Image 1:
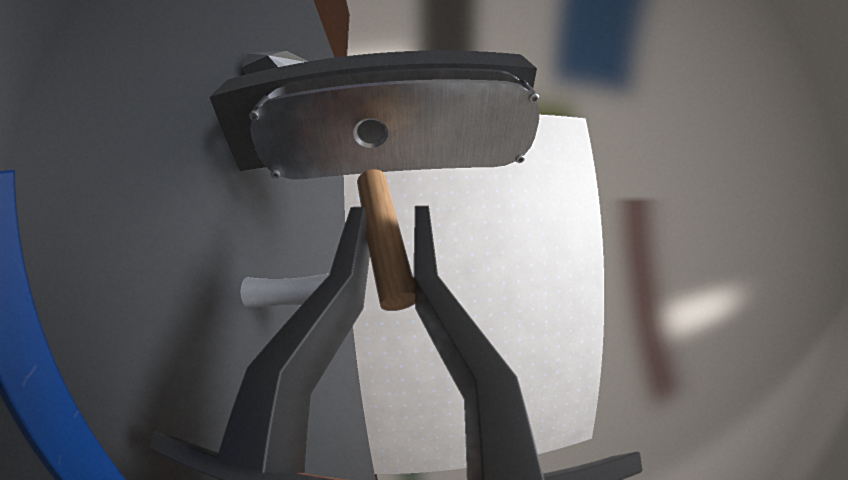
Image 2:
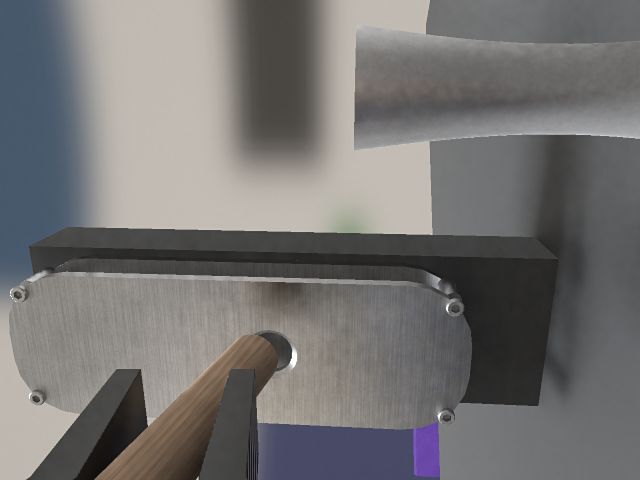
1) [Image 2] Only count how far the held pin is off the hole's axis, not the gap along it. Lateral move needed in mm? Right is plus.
3.6 mm
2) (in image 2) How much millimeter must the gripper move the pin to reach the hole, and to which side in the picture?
3.6 mm to the right
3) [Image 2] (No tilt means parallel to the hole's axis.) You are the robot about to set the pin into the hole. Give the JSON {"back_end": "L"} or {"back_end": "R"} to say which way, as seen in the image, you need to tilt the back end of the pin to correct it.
{"back_end": "R"}
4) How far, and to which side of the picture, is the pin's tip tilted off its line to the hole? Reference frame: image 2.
11° to the right
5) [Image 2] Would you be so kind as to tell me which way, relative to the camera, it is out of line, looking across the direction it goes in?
Toward the camera
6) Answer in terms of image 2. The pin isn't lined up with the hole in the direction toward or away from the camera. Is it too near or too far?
Too near
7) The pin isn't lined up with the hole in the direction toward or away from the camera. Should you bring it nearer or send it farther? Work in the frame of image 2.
Farther
